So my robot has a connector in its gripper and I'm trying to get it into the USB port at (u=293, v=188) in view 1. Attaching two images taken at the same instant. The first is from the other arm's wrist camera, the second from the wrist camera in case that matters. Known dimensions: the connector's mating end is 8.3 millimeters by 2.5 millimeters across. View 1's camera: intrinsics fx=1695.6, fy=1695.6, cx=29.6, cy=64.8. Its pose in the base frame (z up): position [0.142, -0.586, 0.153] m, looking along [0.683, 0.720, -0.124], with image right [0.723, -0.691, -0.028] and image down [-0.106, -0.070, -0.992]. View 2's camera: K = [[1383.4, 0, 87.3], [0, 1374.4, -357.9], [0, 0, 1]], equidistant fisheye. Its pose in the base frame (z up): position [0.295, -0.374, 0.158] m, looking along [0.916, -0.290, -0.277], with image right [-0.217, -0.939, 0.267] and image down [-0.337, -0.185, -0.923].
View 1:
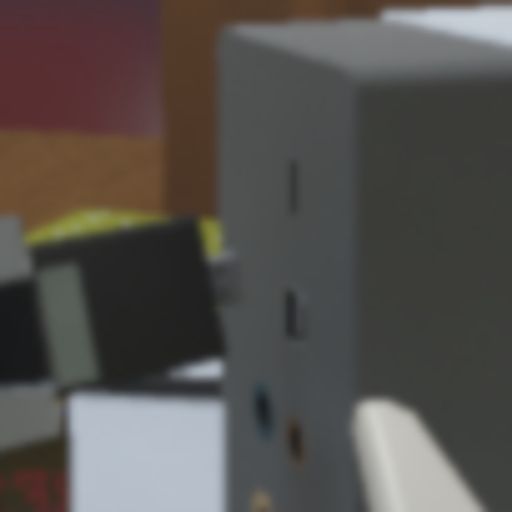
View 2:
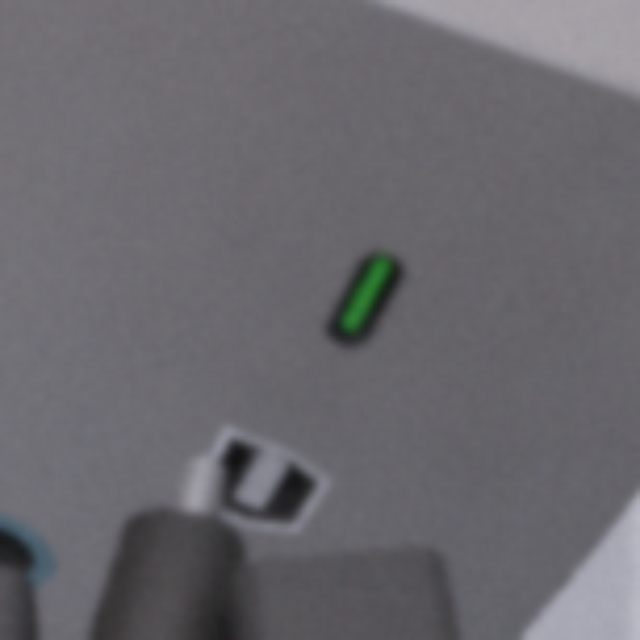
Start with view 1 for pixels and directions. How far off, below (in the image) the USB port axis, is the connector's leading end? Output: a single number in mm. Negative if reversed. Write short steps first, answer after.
Leading end at (237, 277), USB port at (293, 188)
Gap along the axis ≈ 8.0 mm
Pushed straight in, it lands at (285, 273)
Its miss has a component of 84.7 px down in the image
Scale that way ≈ 6.31 px/mm
Offset = 84.7 / 6.31 = 13.4 mm
Answer: 13.4
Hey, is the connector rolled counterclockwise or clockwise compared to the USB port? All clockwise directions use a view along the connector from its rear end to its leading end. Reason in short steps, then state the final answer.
Across its leading end, its midline runs from (233, 252) to (242, 303)
Matched to the USB port, that would run from (236, 252) to (239, 302)
So it's rolled about 17° counterclockwise
Answer: Counterclockwise
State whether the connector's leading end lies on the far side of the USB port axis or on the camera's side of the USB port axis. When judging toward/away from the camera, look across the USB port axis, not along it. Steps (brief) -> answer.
View 1: leading end at (237, 277), USB port at (293, 188)
View 2: leading end at (205, 491), USB port at (364, 301)
Let g be the gap along the axis, d the offset away from view 1's camera, and s the offset downward in view 1
s ≈ 13.4 mm
In view 1 it looks 10.0 mm out along the axis: 0.94 g + 0.33 d - 0.01 s = 10.0
In view 2 it looks -6.8 mm across the axis (right is positive): -1.0 d + 0.06 s = -6.8
Solving: g = 8.1 mm, d = 7.6 mm
Answer: Far side
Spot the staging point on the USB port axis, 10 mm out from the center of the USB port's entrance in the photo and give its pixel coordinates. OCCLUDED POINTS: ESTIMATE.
(232, 192)
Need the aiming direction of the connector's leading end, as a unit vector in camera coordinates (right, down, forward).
[0.95, -0.13, 0.28]
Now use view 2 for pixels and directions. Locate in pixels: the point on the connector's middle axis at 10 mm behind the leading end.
(175, 604)
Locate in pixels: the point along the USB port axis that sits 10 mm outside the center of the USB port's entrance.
(338, 396)
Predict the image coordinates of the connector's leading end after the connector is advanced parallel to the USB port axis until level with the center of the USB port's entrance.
(233, 418)
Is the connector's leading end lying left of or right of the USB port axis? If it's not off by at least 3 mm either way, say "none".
Left
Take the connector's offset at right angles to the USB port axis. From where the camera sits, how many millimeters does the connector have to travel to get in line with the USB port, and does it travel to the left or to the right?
6.1 mm, to the right
